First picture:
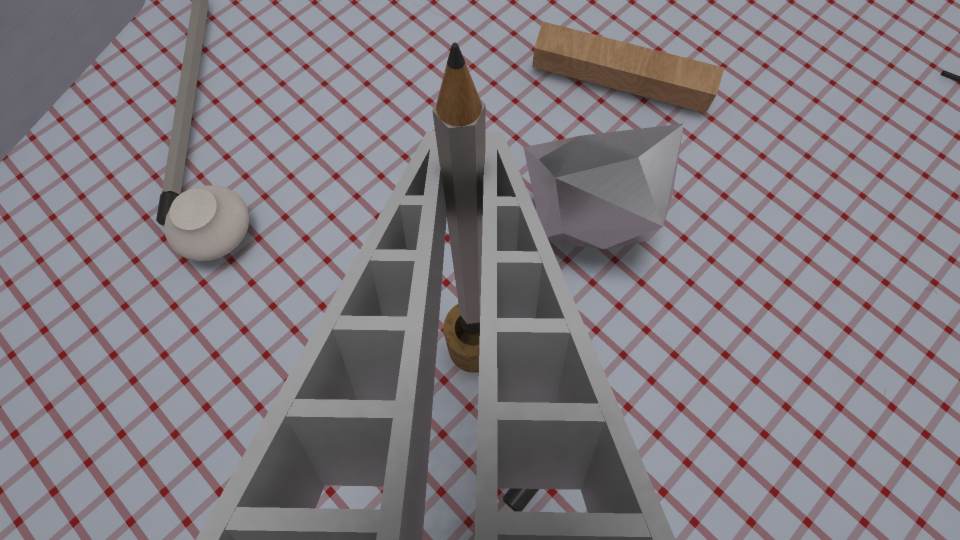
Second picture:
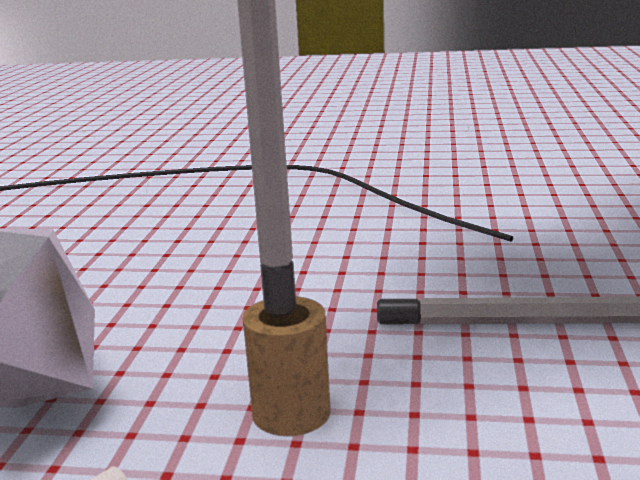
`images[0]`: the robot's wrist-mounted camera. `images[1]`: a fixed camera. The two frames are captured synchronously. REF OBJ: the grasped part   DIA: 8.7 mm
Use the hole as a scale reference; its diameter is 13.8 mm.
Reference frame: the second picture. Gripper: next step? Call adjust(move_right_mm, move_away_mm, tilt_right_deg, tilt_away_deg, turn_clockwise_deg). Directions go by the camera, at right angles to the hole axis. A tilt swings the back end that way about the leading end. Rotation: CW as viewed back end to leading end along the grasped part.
adjust(0.8, 0.5, 0, 0, 0)
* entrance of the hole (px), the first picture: (472, 327)
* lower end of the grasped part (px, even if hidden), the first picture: (472, 323)
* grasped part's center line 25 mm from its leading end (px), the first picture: (471, 303)
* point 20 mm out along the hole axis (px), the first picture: (471, 312)
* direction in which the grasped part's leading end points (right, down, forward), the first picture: [0.00, 0.36, 0.93]
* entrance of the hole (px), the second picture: (284, 314)
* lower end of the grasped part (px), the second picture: (280, 310)
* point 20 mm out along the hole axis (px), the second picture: (278, 245)
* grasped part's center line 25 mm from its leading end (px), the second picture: (273, 222)
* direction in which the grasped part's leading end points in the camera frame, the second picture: [0.05, 0.92, 0.38]
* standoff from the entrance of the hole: 1.6 mm
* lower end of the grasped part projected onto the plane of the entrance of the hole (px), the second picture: (280, 315)
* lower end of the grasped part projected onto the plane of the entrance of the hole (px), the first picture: (472, 325)
